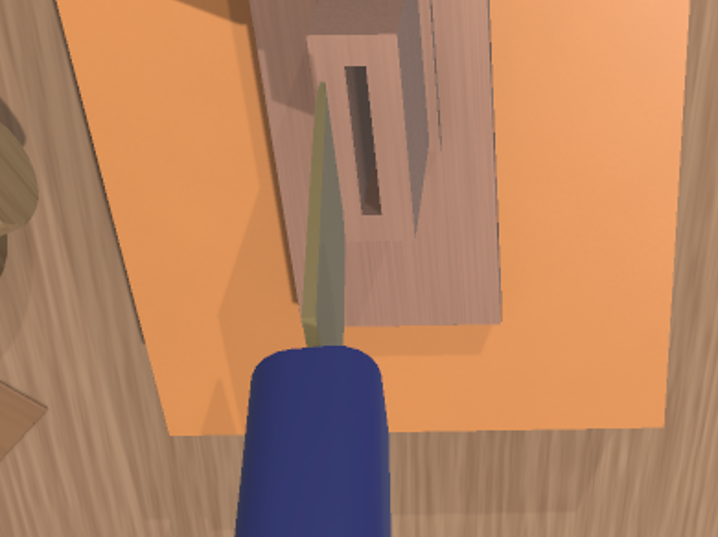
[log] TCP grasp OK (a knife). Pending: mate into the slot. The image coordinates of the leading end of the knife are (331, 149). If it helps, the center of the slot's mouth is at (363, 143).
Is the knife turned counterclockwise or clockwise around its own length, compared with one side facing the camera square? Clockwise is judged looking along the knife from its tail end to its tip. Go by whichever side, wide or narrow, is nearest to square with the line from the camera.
Counterclockwise
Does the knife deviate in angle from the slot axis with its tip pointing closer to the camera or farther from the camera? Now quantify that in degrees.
1 degree closer
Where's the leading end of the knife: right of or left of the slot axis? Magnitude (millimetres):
4.5 mm left
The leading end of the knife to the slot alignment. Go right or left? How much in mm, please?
4.5 mm right
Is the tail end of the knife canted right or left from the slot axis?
Right
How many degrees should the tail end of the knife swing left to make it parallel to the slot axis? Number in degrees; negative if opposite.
+7
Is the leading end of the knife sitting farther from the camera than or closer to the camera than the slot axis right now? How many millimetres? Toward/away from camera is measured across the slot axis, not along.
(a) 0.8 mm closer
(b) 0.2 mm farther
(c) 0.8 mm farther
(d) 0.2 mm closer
a
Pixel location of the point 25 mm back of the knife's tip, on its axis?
(328, 247)
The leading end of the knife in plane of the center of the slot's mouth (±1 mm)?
No
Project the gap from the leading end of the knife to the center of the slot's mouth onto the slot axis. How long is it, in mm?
5.7 mm
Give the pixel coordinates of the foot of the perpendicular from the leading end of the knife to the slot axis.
(359, 161)
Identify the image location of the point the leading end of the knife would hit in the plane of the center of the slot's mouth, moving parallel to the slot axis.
(336, 132)
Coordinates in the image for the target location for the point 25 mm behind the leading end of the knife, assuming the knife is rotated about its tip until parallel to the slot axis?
(307, 239)
